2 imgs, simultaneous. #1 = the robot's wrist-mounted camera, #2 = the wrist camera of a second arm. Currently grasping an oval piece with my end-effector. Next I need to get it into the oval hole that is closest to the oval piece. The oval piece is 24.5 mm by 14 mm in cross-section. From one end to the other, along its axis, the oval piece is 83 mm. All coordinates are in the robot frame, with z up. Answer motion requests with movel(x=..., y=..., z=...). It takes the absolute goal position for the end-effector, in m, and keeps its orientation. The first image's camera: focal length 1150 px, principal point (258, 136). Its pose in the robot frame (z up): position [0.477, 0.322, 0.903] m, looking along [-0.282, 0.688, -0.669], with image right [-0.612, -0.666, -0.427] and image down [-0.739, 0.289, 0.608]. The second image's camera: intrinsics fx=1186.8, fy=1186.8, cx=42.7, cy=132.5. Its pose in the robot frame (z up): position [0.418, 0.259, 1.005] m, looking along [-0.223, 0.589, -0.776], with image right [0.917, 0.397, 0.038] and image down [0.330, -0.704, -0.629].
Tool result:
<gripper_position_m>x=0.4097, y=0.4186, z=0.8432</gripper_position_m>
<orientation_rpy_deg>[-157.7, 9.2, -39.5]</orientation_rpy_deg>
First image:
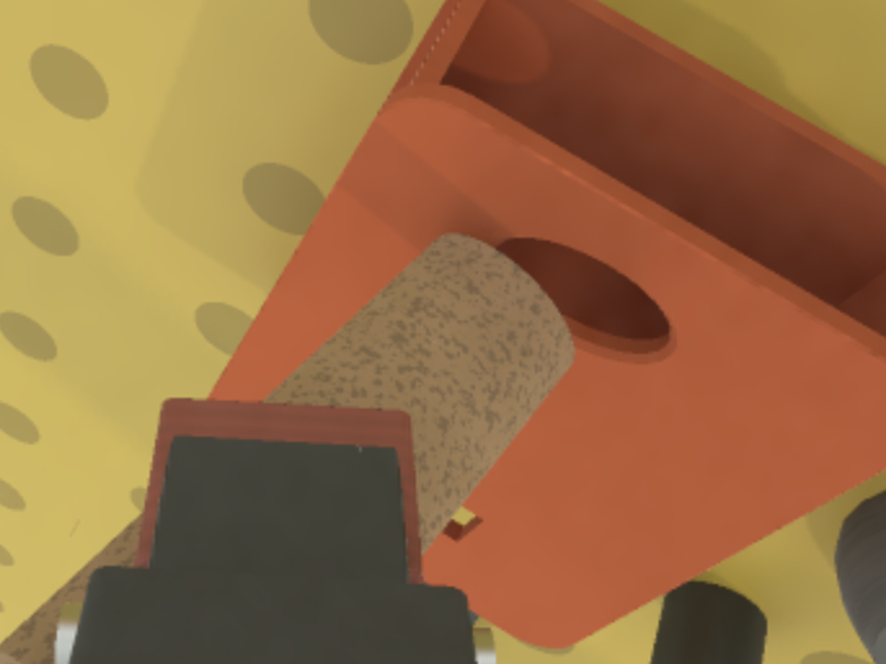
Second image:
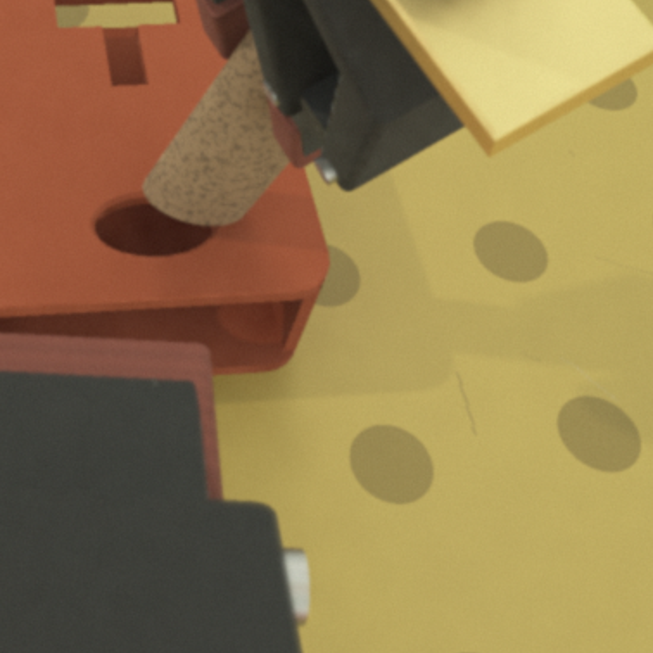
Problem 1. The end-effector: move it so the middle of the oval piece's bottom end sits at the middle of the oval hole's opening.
movel(x=0.4037, y=0.4115, z=0.8398)

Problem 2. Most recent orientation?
[-157.7, 9.2, -39.5]
